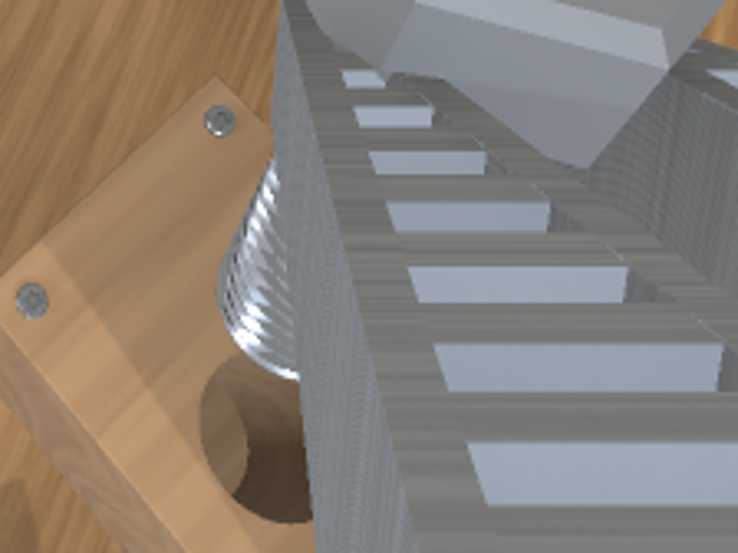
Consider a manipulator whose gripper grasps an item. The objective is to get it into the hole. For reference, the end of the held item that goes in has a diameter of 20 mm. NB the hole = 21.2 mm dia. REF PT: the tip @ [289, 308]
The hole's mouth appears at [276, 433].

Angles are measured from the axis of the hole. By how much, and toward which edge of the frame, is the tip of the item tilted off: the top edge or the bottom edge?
17° toward the bottom edge

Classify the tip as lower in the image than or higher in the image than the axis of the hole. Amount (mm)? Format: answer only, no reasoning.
Higher, 14.3 mm

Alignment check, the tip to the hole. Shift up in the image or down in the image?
Down

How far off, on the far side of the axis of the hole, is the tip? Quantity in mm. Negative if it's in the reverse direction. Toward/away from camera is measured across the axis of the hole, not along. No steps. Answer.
2.7

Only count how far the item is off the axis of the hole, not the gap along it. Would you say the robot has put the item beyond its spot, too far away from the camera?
Yes

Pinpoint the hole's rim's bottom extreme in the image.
[304, 522]

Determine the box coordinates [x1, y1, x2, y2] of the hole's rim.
[198, 348, 355, 524]

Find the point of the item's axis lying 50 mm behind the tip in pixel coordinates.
[404, 110]

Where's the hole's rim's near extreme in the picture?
[202, 448]

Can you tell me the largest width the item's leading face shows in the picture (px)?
155 px

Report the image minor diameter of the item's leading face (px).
118 px

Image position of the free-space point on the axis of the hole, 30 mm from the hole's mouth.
[359, 428]

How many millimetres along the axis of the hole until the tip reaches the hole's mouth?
12.8 mm

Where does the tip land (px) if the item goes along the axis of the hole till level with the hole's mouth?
[259, 318]
